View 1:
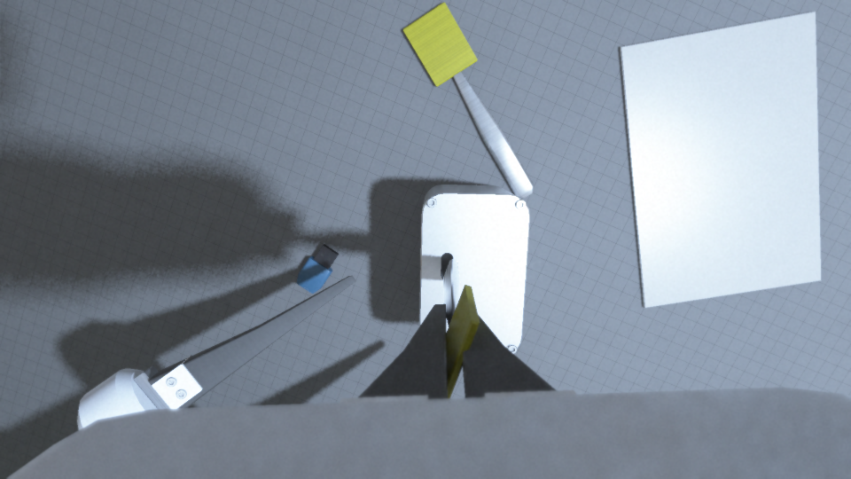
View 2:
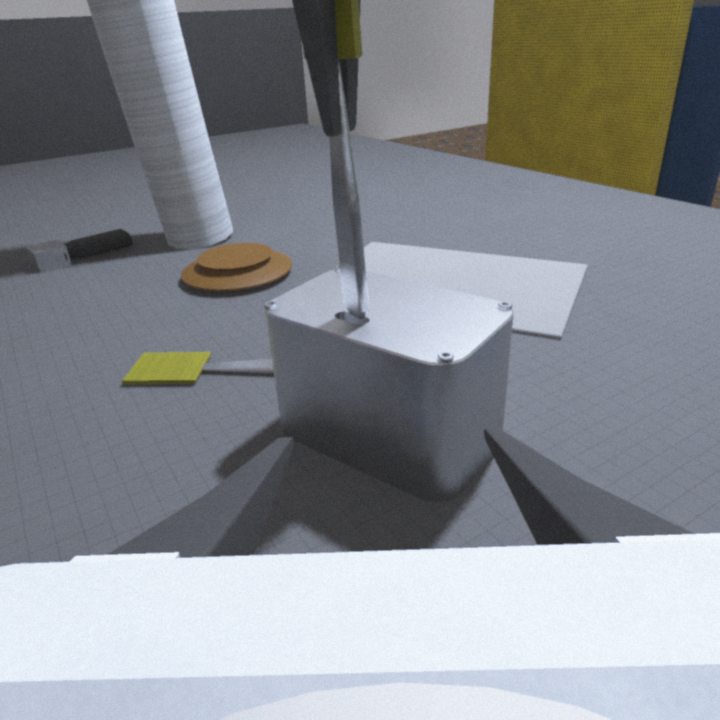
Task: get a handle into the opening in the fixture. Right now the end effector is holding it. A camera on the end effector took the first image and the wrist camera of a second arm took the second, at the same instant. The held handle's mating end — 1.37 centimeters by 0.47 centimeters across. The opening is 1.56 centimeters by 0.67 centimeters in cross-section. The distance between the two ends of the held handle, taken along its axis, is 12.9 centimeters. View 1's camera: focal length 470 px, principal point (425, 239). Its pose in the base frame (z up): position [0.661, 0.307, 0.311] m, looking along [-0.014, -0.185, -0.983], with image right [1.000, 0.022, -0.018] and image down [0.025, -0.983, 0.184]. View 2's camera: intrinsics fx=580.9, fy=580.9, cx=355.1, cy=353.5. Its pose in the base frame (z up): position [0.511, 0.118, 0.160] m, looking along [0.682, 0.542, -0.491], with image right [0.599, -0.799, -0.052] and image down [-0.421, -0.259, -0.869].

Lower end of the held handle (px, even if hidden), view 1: (450, 269)
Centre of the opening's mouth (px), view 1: (447, 266)
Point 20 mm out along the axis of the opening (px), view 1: (448, 276)
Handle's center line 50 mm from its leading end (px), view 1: (451, 293)
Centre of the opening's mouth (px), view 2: (351, 317)
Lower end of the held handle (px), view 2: (357, 315)
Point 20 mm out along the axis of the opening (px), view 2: (348, 269)
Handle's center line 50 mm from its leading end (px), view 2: (344, 185)
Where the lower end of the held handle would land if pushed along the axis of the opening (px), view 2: (357, 316)
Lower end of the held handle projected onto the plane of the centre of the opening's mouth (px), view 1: (450, 269)
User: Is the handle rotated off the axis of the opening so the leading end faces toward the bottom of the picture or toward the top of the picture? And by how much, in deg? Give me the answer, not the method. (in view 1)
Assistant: Down, 1.9°
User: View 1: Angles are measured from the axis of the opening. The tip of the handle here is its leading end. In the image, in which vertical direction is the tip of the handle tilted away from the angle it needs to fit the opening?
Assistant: Down
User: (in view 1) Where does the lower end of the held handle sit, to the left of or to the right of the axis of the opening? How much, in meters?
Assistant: Right, 0.0018 m
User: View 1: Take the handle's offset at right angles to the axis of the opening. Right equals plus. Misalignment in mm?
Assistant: 1.8 mm
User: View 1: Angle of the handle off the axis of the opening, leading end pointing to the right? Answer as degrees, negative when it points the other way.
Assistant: 1.2
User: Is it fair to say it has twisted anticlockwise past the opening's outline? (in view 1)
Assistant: No
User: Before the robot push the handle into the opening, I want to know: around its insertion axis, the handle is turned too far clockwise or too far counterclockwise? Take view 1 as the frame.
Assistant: Too far clockwise
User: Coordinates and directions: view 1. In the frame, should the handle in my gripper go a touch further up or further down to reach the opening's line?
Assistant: up
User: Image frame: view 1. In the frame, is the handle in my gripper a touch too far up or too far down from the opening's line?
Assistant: down
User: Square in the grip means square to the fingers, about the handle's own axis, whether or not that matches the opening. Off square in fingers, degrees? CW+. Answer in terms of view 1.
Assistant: +23.0°
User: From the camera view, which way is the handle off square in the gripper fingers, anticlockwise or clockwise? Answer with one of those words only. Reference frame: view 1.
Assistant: clockwise
